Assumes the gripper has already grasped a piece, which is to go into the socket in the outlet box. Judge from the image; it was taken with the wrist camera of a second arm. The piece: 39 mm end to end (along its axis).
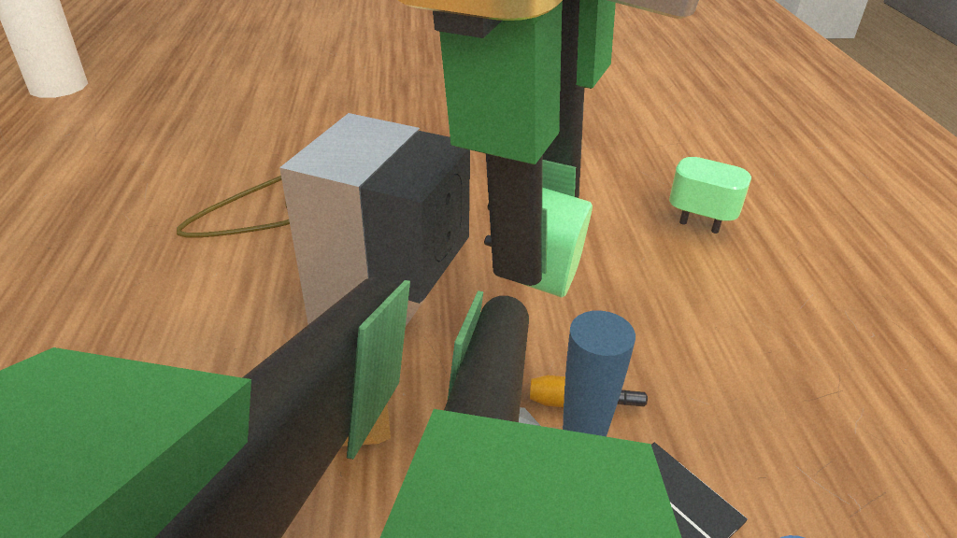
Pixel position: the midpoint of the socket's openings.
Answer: (448, 218)
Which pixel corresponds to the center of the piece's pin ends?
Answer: (487, 222)
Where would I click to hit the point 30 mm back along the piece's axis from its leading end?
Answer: (557, 245)
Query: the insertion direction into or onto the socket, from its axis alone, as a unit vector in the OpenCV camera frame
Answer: [-0.92, -0.25, 0.29]
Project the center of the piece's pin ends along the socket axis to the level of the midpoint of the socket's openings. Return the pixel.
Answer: (447, 212)
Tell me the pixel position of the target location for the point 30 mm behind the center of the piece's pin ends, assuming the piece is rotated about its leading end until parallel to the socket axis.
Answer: (558, 240)
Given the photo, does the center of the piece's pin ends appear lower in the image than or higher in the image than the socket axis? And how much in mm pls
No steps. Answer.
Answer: Higher, 2.1 mm
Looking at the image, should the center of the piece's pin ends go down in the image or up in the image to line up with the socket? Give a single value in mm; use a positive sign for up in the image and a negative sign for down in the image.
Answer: -2.1
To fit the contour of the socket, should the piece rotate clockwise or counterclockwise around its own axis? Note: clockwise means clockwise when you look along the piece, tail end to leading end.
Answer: Clockwise
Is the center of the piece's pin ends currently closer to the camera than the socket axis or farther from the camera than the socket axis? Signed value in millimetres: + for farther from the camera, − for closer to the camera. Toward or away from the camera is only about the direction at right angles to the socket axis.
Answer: -1.7
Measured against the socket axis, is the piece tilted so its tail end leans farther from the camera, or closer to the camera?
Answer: Farther
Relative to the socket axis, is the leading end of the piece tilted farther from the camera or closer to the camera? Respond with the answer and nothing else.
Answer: Closer
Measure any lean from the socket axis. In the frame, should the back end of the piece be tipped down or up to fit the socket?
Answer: up
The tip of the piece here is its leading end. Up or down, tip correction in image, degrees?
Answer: Down 4°
